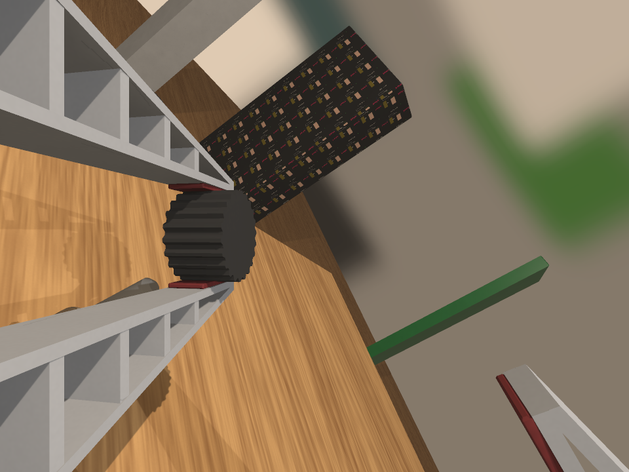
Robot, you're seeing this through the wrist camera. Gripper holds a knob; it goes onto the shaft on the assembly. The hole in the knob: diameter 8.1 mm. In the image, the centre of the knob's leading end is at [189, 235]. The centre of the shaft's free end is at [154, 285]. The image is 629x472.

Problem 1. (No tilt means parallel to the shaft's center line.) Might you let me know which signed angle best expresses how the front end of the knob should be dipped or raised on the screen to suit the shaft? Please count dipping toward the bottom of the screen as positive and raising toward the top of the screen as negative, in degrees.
+26°

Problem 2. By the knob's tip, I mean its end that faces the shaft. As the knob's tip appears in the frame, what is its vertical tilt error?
Tip tilted up

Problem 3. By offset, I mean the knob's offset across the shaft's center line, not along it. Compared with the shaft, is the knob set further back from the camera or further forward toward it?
Further forward

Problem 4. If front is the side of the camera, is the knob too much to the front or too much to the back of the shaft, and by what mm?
Too much to the front, 3 mm.

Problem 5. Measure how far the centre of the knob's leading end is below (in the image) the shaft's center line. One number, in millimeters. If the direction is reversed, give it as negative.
-9

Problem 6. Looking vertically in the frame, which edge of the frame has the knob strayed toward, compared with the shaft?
The top edge
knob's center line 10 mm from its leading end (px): [219, 235]
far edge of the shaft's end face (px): [157, 283]
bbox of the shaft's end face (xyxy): [149, 280, 159, 291]
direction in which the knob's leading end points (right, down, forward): [-0.99, 0.00, 0.16]
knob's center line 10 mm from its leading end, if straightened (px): [216, 221]
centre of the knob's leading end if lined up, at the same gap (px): [207, 257]
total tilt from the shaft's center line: 27°
